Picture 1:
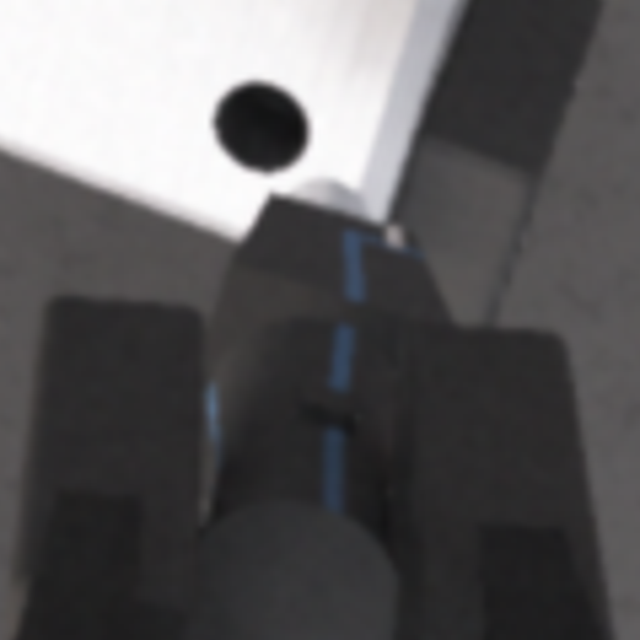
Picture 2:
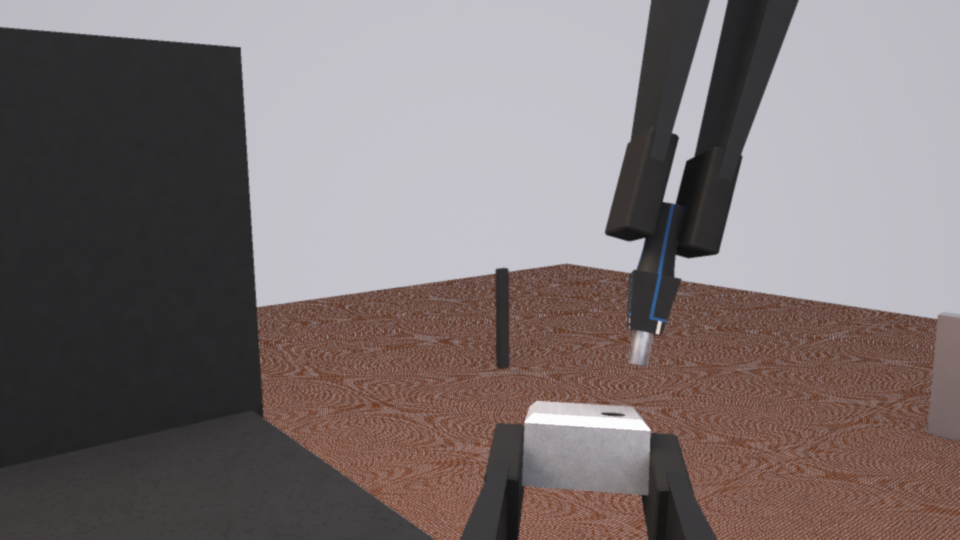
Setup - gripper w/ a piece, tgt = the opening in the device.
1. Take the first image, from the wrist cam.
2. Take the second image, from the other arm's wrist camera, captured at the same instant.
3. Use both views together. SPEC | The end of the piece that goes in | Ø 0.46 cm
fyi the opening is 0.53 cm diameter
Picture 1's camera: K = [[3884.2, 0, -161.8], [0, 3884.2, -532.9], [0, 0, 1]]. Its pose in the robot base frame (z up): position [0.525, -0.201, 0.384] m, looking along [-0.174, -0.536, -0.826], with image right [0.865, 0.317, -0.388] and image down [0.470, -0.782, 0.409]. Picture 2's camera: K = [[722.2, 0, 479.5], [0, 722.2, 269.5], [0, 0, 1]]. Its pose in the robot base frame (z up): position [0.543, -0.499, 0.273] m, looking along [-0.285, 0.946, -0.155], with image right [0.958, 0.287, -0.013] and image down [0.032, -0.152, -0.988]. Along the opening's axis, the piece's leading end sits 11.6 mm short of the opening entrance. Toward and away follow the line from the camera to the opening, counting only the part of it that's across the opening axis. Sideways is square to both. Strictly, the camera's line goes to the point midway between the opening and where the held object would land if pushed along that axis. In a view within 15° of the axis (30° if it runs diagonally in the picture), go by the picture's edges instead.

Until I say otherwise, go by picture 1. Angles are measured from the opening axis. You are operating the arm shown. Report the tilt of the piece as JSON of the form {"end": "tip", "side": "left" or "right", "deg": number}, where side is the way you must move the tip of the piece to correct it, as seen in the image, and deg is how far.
{"end": "tip", "side": "right", "deg": 8}
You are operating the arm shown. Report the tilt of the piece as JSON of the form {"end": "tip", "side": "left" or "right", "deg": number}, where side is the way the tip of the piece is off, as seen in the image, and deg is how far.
{"end": "tip", "side": "left", "deg": 8}
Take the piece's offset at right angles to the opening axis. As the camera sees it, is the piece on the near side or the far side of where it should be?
the near side
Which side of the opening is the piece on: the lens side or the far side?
the lens side
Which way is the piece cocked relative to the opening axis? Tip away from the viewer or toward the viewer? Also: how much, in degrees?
Away, 5°
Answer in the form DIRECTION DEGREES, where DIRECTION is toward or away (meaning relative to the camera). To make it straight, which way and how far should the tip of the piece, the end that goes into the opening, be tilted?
toward 5
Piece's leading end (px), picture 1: [323, 215]
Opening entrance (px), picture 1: [261, 127]
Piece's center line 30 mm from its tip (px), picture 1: [299, 501]
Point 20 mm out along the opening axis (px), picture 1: [174, 287]
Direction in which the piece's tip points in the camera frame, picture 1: [0.16, -0.24, 0.96]
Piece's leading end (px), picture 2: [637, 364]
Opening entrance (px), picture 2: [613, 414]
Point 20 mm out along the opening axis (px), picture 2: [616, 328]
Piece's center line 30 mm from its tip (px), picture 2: [661, 241]
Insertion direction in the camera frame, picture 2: [-0.04, 1.00, -0.04]
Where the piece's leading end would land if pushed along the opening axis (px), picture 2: [635, 414]
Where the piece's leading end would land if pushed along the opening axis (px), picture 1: [367, 125]
